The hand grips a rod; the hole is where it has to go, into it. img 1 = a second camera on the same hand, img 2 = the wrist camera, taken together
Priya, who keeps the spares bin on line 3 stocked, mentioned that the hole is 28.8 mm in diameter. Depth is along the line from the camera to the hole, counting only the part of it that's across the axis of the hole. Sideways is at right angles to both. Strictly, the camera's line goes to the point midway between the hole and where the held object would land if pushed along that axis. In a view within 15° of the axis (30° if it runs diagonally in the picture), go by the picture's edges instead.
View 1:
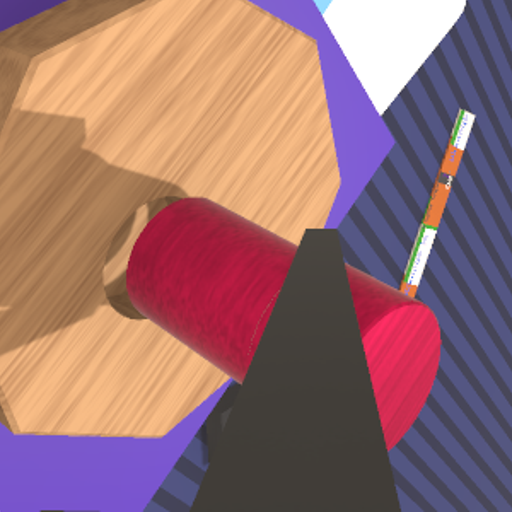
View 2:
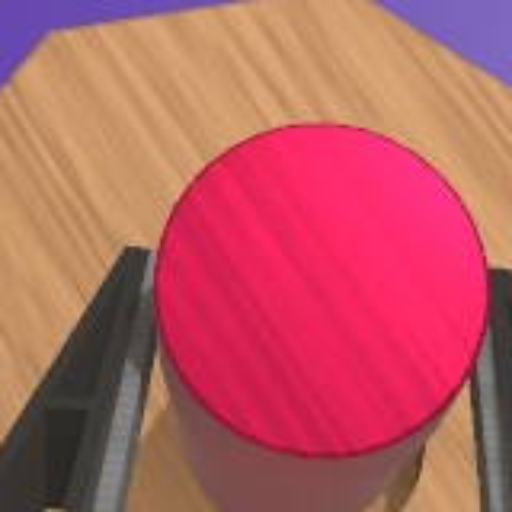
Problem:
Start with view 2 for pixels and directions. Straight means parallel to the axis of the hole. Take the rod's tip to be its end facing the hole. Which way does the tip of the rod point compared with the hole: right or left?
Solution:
Left
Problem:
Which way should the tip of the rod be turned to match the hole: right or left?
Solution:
Right
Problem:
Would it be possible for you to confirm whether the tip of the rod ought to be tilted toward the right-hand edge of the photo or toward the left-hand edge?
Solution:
It ought to be tilted toward the right-hand edge.
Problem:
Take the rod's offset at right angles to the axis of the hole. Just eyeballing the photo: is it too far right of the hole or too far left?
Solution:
It's too far left.
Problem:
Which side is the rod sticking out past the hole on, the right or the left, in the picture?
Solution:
left
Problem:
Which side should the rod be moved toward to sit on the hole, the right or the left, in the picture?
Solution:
right
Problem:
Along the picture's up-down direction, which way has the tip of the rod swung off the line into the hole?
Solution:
Upward
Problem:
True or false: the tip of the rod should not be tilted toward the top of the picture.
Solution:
True
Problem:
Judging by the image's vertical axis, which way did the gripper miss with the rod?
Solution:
Up
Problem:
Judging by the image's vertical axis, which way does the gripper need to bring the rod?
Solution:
Down
